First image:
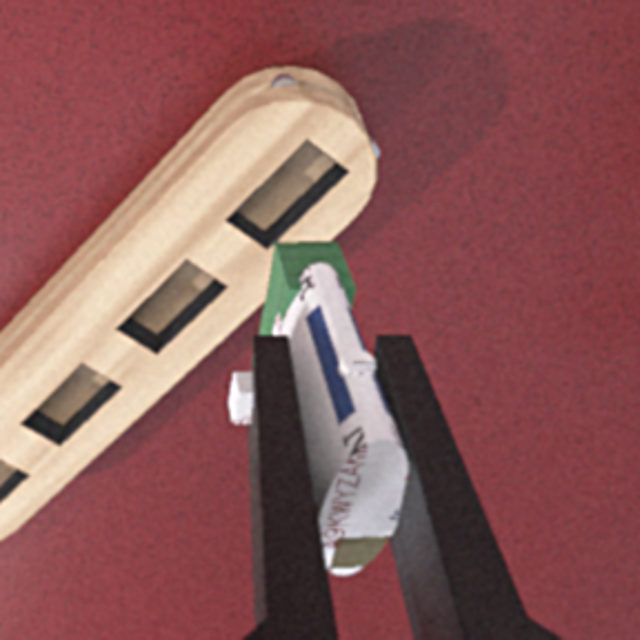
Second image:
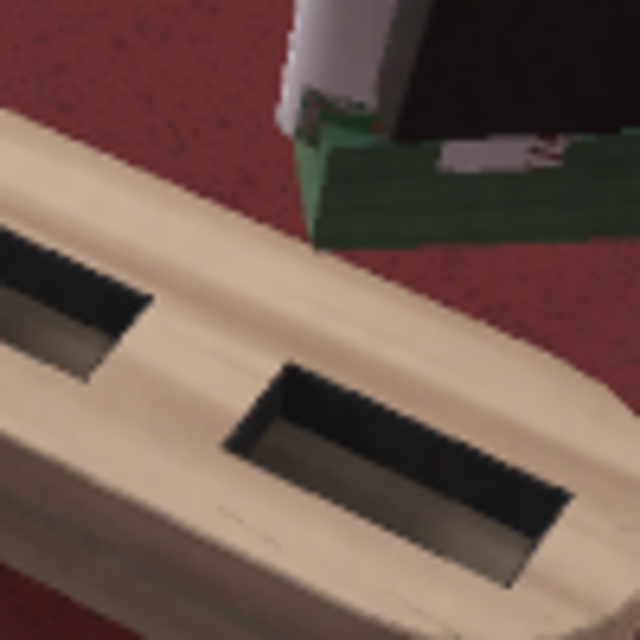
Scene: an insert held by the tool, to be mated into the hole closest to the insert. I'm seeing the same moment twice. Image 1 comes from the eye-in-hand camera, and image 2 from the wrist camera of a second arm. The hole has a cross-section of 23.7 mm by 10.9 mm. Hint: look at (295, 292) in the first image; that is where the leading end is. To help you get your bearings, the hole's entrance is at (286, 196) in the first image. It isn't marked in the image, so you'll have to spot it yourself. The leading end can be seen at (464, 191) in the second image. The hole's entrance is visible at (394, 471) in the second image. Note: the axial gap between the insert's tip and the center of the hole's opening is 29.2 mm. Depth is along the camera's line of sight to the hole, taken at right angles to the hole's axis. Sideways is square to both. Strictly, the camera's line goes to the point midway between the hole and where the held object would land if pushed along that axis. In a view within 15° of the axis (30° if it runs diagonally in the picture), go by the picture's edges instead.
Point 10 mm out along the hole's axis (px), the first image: (292, 225)
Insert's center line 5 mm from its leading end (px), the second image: (476, 146)
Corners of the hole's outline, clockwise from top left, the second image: (290, 365), (566, 495), (505, 583), (226, 447)
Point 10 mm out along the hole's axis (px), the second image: (420, 386)
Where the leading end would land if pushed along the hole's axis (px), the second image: (384, 454)
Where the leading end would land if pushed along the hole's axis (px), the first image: (277, 198)
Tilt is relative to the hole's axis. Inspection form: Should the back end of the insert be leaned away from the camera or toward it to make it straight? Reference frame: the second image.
The back end should be leaned 7° away from the camera.
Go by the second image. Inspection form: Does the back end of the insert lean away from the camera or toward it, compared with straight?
The back end leans 7° toward the camera.
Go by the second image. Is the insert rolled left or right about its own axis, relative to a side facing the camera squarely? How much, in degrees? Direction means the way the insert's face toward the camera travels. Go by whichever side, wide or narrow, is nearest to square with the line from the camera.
Right, 19 degrees
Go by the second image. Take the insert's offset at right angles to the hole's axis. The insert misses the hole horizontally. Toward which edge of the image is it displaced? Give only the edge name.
left
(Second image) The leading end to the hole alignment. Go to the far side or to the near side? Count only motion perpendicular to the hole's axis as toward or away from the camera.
Near side
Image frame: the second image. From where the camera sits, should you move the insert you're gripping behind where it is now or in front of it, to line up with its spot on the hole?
In front
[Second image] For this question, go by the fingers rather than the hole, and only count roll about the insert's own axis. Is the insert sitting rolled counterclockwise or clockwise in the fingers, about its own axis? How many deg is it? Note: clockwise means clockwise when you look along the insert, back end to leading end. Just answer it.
Clockwise, 4 degrees
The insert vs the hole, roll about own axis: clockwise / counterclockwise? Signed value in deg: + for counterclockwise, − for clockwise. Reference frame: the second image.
35
